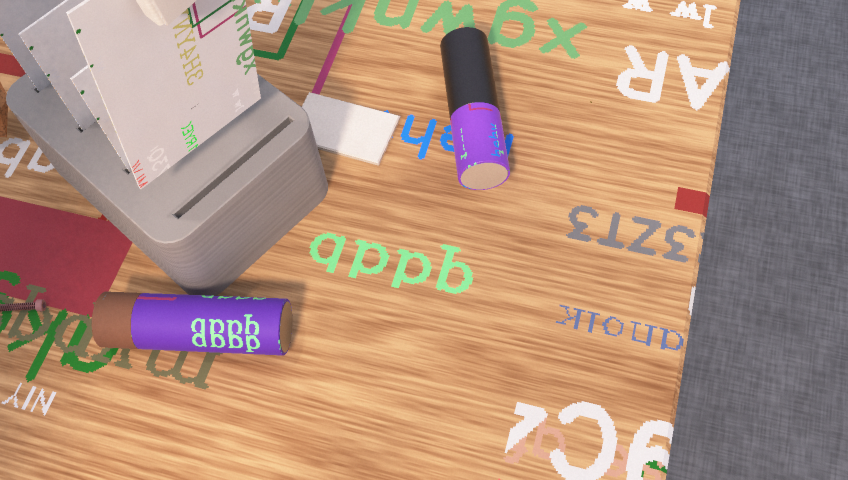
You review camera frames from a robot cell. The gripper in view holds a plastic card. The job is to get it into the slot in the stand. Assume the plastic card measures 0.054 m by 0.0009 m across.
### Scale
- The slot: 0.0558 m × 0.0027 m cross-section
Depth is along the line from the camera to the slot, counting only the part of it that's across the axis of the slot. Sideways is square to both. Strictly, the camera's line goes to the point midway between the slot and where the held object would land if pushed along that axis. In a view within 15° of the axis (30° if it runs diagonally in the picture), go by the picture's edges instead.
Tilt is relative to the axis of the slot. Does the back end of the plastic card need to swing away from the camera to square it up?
Yes
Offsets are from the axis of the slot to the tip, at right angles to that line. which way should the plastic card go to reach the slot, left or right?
right
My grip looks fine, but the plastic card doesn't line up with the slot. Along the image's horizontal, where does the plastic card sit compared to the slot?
To the left of it.
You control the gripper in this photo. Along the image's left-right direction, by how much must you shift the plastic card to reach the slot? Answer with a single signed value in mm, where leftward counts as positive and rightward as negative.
-7.0 mm
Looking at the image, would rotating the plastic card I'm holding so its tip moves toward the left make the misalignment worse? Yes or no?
Yes
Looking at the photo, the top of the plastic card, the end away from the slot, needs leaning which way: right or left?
left
